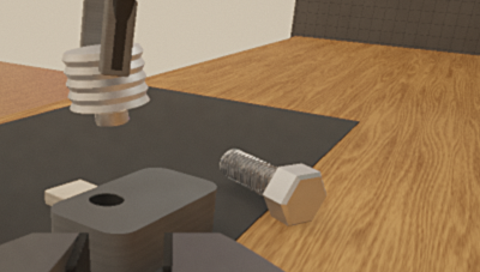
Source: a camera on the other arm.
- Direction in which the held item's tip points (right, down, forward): [0.10, 0.91, 0.40]
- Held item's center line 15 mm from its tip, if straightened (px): (113, 82)
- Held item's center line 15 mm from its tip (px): (106, 82)
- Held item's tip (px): (112, 122)
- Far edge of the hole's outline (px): (106, 193)
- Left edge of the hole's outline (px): (89, 199)
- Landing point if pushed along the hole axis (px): (111, 193)
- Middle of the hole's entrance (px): (106, 199)

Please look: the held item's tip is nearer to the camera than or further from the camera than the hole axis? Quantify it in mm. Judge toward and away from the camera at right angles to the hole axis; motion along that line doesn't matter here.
Further, 7 mm

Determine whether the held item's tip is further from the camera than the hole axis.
Yes
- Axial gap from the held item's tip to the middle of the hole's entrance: 29 mm

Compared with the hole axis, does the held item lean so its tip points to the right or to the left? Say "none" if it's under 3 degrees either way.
Right

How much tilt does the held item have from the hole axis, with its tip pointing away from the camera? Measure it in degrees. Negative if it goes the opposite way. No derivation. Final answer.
-1
